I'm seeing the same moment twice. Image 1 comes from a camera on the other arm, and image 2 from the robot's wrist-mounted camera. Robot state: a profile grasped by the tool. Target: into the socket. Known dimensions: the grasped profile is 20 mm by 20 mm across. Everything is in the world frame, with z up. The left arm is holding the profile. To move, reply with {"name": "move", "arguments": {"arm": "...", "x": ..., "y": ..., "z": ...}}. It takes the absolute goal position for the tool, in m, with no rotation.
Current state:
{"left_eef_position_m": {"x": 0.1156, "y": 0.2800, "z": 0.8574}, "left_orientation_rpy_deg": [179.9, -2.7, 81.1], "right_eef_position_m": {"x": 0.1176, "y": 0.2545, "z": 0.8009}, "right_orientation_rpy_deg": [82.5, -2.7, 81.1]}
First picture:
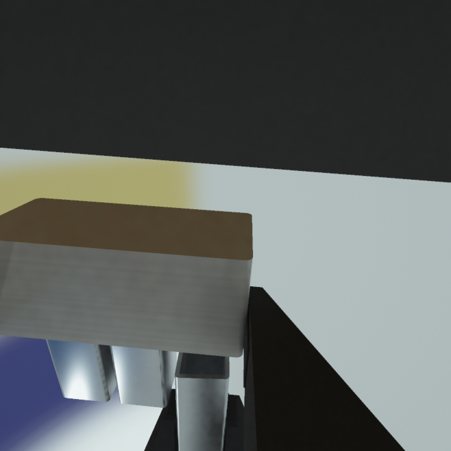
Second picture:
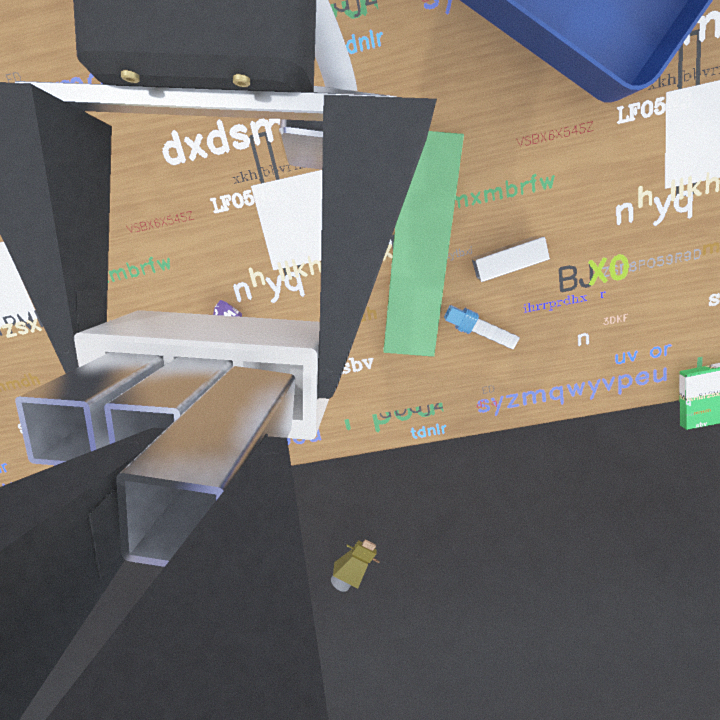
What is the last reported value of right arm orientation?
[82.5, -2.7, 81.1]
